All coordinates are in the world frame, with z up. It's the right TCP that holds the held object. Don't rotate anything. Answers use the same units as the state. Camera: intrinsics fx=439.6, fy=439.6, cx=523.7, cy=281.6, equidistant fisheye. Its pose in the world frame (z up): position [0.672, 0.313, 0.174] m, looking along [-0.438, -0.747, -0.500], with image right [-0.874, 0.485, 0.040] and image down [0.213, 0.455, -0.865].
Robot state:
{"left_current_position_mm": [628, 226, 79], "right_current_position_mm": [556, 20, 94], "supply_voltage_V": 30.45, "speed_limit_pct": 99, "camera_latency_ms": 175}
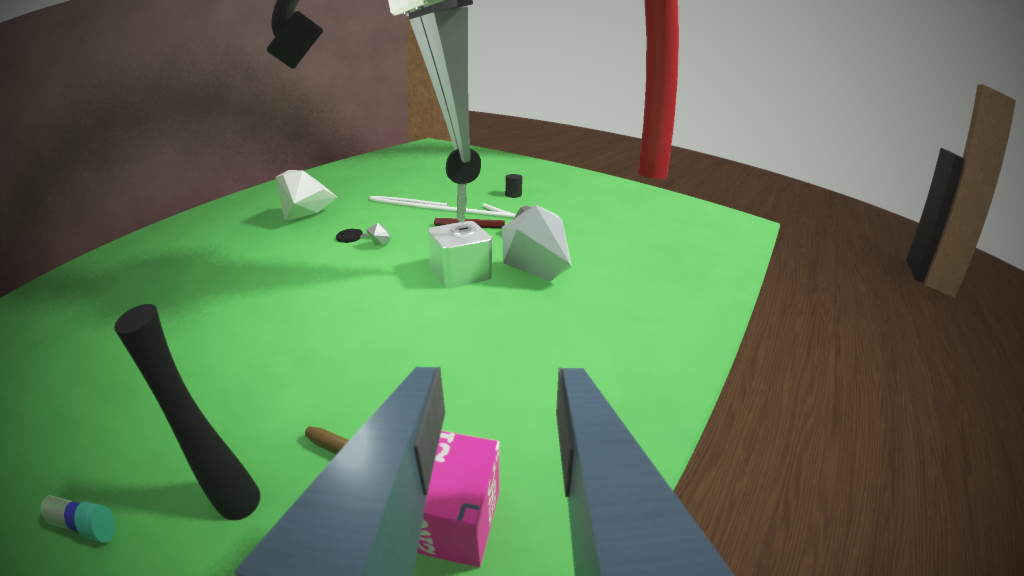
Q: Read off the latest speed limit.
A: 99%

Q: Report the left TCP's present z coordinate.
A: 79 mm
